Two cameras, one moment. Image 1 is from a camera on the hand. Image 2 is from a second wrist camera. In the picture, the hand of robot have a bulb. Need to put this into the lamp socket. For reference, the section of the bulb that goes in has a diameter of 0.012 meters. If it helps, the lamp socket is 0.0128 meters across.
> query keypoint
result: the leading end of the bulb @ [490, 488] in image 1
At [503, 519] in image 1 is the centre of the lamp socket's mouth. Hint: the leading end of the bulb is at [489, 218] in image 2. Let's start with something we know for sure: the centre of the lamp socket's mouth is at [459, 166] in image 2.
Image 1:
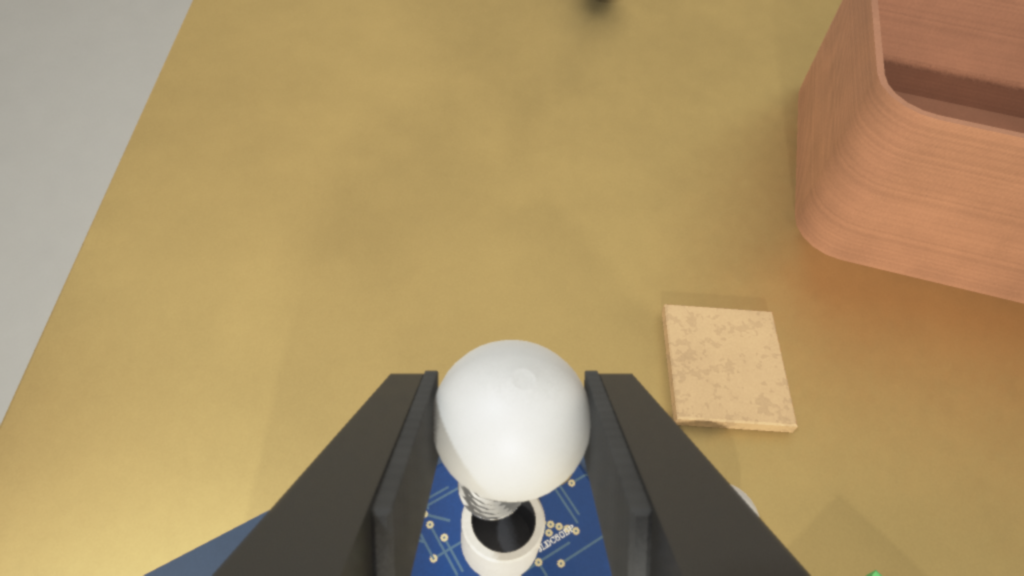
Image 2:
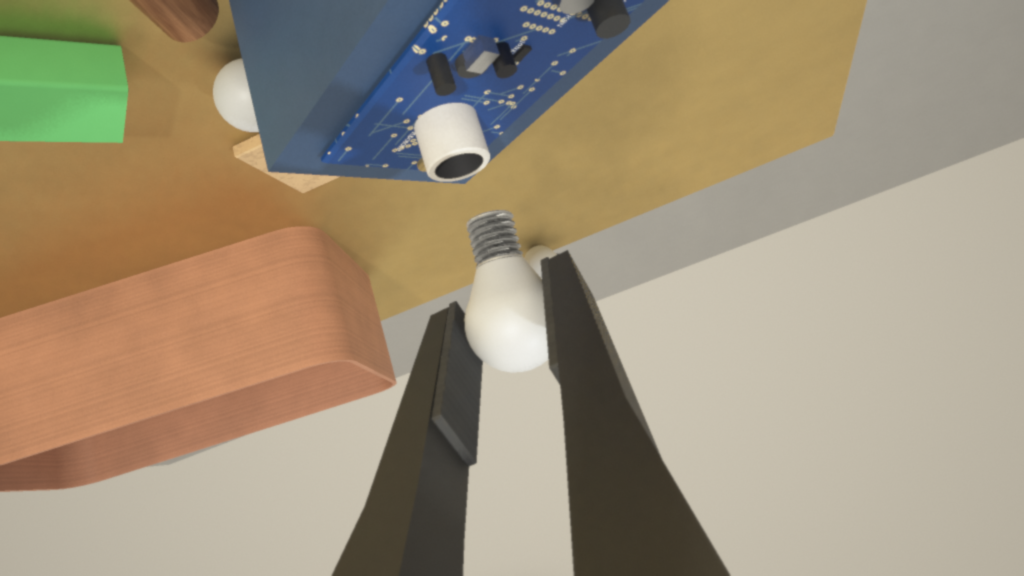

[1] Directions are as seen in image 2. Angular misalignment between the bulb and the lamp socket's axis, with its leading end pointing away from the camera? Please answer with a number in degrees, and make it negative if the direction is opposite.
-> -3
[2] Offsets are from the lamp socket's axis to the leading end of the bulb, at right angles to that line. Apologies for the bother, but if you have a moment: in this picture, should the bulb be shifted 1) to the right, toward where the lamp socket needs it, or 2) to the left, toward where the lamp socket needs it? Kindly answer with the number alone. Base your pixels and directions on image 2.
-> 2
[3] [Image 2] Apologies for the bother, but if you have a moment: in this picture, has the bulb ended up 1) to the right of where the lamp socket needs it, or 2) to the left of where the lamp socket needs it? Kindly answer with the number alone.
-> 1
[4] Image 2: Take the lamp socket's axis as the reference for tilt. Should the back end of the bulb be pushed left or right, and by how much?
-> Right, 4°
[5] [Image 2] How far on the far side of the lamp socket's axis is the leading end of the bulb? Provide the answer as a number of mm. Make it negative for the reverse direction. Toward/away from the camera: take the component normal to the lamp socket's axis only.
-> -0.7
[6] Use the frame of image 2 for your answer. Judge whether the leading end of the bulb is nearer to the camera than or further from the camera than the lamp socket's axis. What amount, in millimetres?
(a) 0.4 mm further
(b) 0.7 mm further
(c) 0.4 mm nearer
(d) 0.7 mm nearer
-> d
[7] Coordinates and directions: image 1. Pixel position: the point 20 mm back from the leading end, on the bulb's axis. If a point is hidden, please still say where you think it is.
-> [505, 437]
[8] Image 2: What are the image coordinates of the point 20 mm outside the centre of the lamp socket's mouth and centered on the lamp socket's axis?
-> [481, 238]
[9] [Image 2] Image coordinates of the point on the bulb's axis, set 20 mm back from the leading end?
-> [508, 297]
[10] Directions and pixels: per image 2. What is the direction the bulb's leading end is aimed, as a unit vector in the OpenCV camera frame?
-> [-0.23, -0.95, 0.22]
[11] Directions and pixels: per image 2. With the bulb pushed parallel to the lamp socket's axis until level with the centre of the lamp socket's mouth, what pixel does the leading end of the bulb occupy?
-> [470, 161]
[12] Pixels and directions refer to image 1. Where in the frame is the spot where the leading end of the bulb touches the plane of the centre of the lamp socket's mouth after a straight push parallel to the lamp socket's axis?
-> [487, 518]
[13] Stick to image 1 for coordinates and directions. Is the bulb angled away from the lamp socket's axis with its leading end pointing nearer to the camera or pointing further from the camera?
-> nearer
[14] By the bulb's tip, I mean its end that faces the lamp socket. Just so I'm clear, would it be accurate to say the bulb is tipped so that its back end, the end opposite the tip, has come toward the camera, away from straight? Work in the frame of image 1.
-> No
